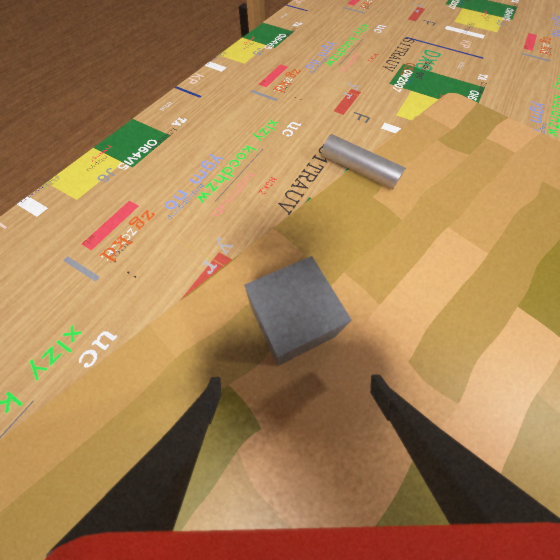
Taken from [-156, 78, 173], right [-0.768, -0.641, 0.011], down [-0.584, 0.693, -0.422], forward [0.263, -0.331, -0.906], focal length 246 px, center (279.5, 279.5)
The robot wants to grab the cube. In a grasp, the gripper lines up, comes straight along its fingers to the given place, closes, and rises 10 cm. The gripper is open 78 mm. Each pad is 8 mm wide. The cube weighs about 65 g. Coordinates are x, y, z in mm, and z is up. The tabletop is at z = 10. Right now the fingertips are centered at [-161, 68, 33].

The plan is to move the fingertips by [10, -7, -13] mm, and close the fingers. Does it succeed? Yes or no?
No

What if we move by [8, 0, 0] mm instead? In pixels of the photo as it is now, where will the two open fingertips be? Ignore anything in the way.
[209, 374] and [356, 372]
